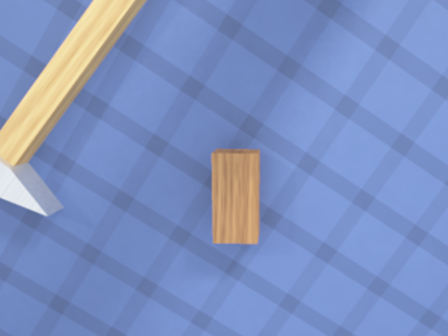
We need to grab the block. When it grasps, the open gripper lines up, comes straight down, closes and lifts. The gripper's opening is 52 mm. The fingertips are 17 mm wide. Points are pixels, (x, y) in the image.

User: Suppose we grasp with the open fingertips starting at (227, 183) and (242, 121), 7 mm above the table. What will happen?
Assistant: A finger hits the block on the way in.
